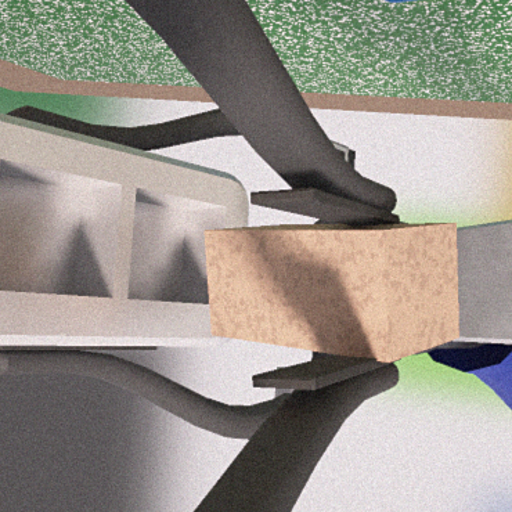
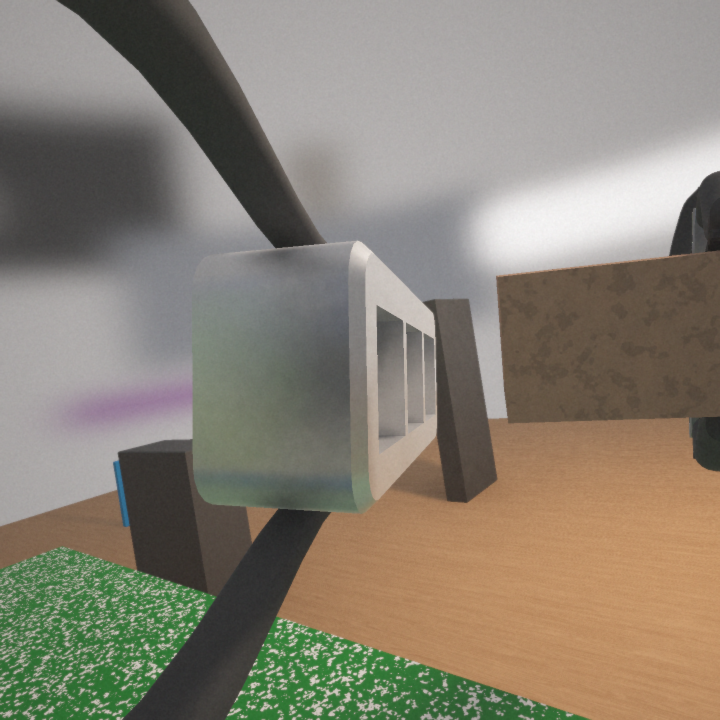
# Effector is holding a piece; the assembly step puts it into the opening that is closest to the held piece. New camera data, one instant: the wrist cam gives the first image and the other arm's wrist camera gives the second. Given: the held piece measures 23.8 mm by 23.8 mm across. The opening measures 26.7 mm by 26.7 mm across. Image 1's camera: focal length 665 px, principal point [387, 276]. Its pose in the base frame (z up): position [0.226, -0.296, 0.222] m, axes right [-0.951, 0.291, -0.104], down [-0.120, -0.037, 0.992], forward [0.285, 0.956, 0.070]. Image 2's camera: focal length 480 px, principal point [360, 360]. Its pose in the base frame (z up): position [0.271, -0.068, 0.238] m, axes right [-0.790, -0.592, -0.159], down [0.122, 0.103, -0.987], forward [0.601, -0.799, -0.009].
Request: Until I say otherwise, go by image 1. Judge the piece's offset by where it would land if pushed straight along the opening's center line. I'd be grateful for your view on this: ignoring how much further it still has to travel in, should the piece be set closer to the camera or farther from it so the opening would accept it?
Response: closer

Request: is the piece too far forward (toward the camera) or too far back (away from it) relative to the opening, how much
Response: too far back, 4.0 mm
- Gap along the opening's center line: 21.4 mm
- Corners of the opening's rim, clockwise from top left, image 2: [376, 304], [403, 320], [405, 435], [379, 454]

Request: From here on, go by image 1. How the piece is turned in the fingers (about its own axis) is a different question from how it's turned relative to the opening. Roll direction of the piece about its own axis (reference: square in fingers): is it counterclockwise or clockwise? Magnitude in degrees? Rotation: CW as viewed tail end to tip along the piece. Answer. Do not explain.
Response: 7° counterclockwise
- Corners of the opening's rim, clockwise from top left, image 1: [136, 187], [226, 206], [219, 305], [127, 299]

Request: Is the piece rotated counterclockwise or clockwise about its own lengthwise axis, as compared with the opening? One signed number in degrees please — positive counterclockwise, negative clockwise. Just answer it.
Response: +12

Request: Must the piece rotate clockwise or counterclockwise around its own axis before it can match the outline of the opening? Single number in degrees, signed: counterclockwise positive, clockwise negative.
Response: -12
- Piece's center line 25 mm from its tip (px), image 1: [325, 282]
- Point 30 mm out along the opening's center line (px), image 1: [259, 246]
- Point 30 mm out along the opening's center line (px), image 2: [549, 376]
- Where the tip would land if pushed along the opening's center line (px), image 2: [387, 345]
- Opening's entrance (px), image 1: [180, 249]
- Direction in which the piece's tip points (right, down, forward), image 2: [-0.96, 0.07, 0.27]
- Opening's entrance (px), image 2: [392, 378]
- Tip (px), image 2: [501, 341]
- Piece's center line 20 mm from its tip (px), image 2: [622, 332]
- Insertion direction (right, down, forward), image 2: [-0.96, 0.02, 0.27]
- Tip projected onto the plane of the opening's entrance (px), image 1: [194, 277]

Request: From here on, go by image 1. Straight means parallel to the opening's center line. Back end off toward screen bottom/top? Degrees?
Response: Toward screen bottom, 3°
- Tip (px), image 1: [249, 276]
